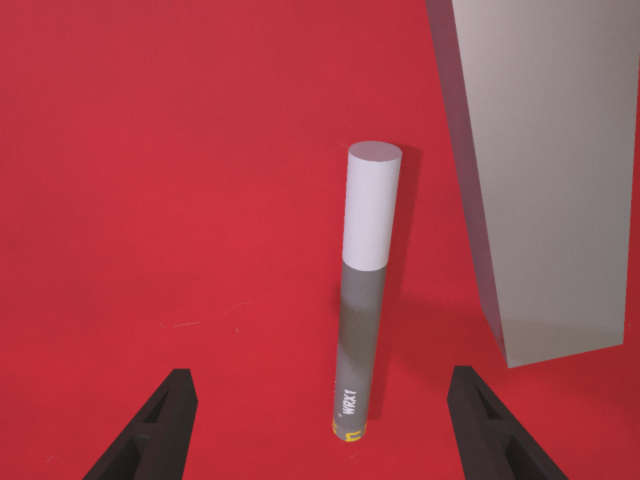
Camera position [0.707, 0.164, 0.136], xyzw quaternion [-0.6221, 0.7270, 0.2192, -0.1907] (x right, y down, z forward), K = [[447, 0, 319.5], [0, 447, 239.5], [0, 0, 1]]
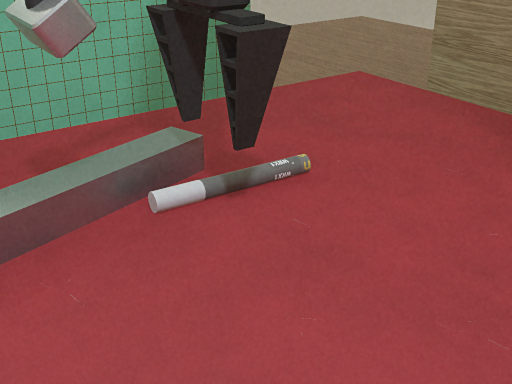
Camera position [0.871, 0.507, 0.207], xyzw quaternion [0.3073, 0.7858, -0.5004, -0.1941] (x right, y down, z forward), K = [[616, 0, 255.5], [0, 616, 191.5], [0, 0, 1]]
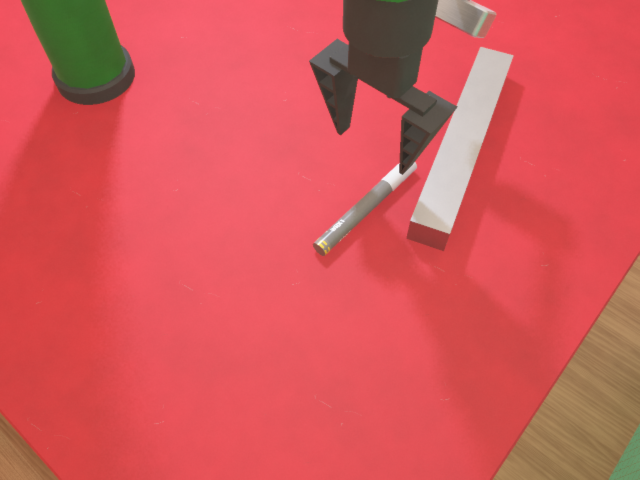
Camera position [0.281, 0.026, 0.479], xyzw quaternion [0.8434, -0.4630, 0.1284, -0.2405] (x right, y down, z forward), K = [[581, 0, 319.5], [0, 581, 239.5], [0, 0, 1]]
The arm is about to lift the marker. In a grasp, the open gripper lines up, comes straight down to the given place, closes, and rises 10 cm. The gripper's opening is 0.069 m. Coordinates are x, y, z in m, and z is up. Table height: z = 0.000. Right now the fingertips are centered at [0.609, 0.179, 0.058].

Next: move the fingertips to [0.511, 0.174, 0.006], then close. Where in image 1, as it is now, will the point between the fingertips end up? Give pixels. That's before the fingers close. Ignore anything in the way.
[360, 424]

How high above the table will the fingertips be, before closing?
0.006 m

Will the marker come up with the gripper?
Yes
